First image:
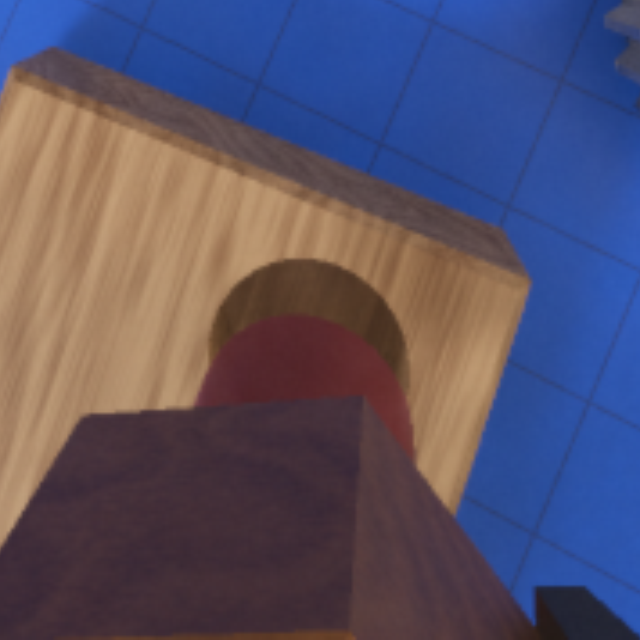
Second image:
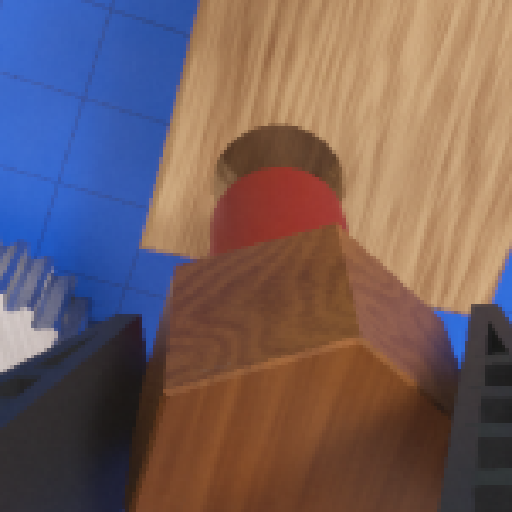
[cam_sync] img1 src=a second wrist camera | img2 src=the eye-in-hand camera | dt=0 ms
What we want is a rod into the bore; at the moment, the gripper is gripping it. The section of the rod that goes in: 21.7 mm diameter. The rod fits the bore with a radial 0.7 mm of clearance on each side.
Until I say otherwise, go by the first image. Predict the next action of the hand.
Tilt the rod's tail end 2.9° right, pivoting on its leading end. Then slide it straight in.
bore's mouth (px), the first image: (307, 362)
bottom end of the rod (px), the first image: (303, 427)
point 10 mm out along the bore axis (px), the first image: (305, 396)
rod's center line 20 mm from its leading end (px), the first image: (286, 526)
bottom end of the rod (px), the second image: (278, 229)
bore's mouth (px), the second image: (279, 186)
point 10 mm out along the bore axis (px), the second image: (278, 209)
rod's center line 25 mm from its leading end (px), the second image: (286, 303)
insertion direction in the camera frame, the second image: [-0.17, -0.38, 0.91]
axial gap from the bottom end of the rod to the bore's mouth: 17.8 mm
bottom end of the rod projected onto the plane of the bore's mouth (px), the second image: (279, 186)
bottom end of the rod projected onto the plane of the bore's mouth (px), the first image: (306, 362)
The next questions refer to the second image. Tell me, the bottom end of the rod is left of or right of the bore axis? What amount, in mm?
0.1 mm right
